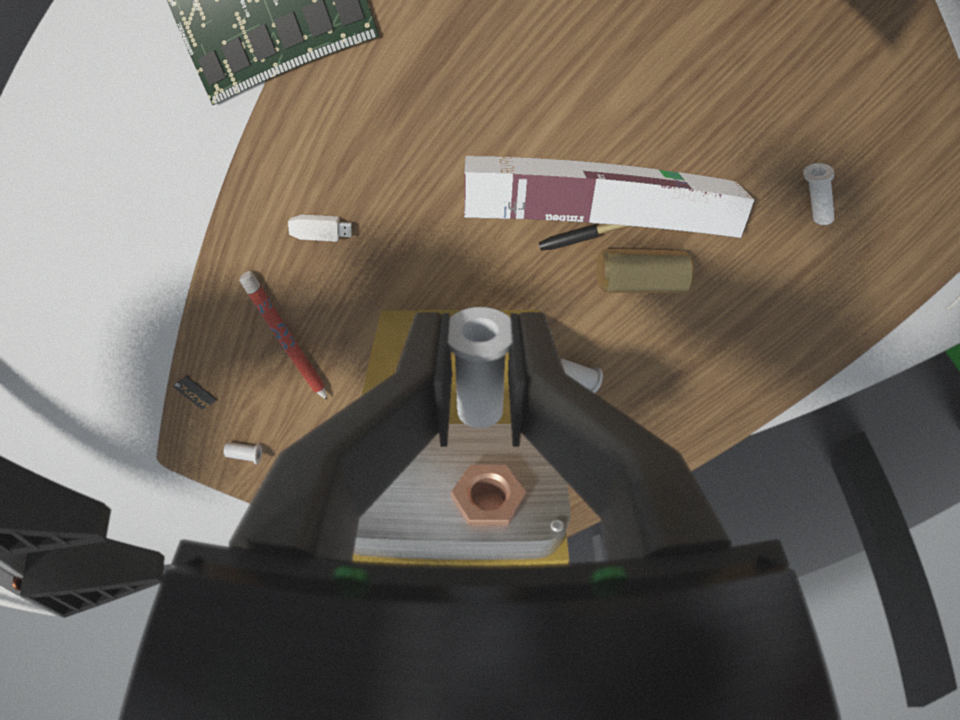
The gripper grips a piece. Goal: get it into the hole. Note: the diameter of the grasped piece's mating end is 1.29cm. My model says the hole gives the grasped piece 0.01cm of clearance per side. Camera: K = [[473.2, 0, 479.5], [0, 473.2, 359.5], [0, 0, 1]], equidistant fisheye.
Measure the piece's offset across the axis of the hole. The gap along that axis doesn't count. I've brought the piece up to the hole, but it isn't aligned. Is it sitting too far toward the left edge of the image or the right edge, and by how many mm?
The left edge, 3 mm
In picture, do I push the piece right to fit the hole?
Yes
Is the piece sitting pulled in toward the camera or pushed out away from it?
Pushed out away from the camera, 2 mm.
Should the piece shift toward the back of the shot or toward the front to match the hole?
Toward the front
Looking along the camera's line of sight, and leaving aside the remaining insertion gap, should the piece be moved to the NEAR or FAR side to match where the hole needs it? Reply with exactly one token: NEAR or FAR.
NEAR
